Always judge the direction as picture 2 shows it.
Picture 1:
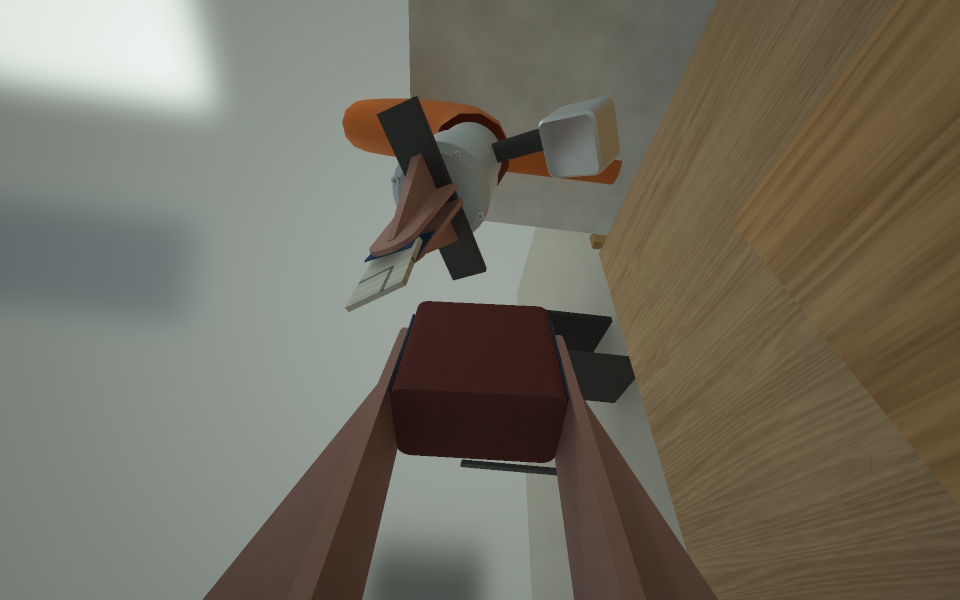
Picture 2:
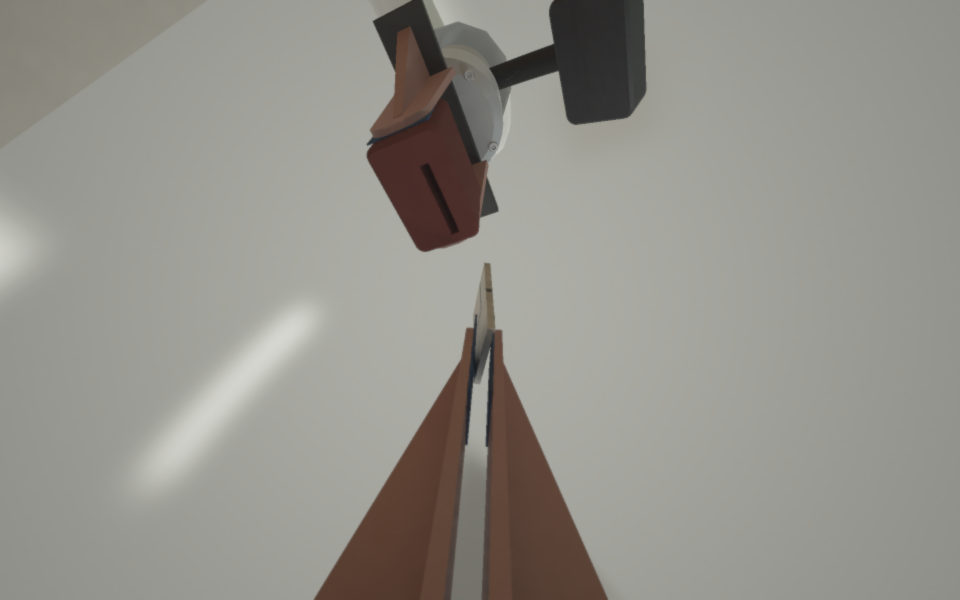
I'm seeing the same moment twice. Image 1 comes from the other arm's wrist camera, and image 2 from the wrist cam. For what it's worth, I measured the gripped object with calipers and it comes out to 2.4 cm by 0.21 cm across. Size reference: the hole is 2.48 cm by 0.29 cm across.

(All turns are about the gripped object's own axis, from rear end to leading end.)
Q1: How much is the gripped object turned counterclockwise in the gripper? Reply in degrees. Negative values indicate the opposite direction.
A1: -7
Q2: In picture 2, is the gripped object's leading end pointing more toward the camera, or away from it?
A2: away
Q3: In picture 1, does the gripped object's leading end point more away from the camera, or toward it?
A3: toward
